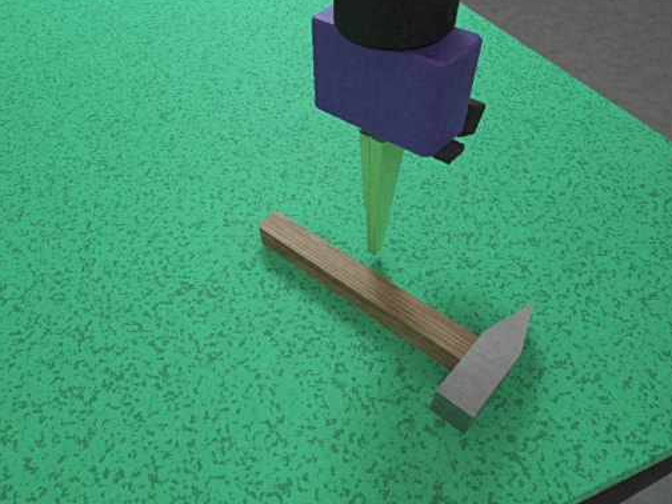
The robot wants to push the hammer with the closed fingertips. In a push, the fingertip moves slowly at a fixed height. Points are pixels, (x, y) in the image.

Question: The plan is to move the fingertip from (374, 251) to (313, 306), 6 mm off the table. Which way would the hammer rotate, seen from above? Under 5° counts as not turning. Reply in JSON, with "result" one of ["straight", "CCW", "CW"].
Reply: {"result": "CCW"}
